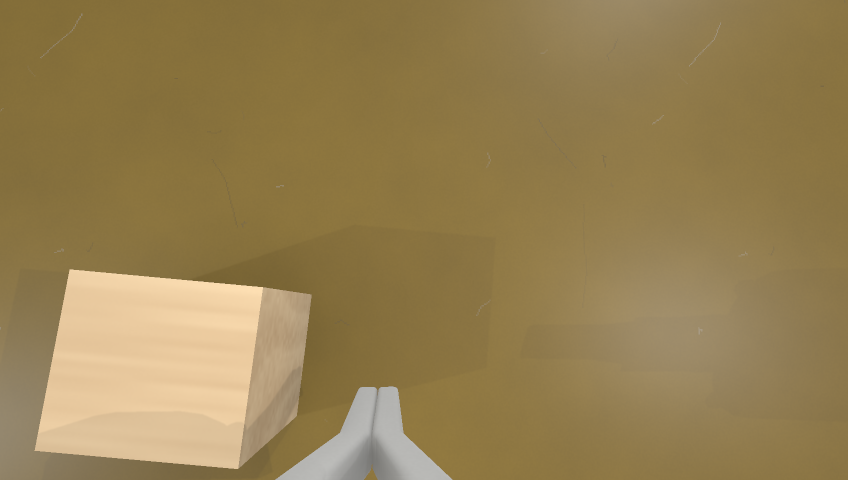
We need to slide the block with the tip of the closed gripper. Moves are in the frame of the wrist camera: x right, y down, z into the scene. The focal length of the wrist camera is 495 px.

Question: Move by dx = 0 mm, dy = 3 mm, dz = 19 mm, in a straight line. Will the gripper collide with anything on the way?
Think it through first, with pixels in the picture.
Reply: Path of the gripper's tip: (378, 405) to (382, 393)
Height above the table: 48 mm to 29 mm
Nothing is in the way.
Answer: No.
